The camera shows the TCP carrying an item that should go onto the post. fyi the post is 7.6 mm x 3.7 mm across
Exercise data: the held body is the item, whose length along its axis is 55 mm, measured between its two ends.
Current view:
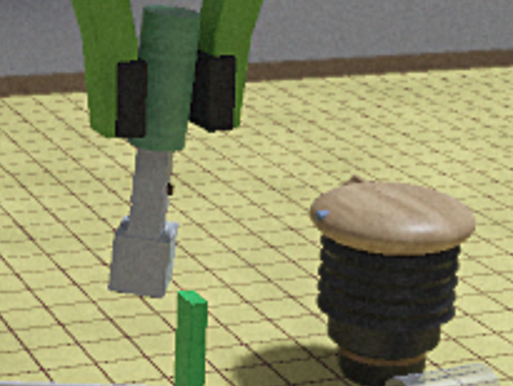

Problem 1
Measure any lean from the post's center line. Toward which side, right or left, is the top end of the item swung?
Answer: right

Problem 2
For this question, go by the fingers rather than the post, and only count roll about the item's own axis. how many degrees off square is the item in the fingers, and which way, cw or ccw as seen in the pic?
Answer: 30° cw

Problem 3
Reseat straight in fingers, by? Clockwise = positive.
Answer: -30°

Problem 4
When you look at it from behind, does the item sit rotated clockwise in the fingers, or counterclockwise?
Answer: clockwise

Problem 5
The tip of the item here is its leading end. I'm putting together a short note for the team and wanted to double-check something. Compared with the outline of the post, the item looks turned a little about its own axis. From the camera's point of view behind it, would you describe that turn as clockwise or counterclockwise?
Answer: Clockwise

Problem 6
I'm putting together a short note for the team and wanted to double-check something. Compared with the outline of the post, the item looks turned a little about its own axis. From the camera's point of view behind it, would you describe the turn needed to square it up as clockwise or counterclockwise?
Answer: Counterclockwise

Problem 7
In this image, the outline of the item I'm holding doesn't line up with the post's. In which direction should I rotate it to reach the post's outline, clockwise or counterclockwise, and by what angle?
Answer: Counterclockwise, 30°.

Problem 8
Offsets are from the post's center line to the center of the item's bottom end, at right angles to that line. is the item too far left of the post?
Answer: yes

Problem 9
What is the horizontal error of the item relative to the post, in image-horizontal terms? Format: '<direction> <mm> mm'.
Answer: left 10.6 mm

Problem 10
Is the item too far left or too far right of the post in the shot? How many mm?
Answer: Left, 10.6 mm
